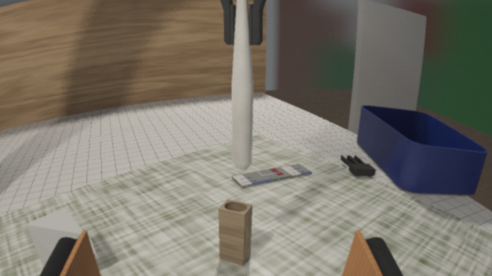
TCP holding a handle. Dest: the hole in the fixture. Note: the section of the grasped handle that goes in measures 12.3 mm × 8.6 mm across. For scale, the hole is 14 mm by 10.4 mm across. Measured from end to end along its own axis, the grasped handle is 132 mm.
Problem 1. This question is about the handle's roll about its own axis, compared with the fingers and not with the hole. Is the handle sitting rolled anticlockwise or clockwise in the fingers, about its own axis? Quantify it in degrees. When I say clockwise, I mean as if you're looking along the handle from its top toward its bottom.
26° clockwise

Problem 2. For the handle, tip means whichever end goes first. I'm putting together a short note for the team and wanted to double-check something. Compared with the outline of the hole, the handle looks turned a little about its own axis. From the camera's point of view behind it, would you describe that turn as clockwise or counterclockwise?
Clockwise

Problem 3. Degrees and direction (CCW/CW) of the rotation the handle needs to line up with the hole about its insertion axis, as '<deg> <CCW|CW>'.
26 CCW

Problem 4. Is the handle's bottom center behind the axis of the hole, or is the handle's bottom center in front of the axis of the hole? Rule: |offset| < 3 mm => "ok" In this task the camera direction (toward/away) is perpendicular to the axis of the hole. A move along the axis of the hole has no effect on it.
ok
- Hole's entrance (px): (235, 206)
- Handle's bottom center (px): (241, 167)
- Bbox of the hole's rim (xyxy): [224, 201, 247, 211]
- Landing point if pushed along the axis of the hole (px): (241, 206)
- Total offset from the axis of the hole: 3.4 mm
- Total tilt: 0°
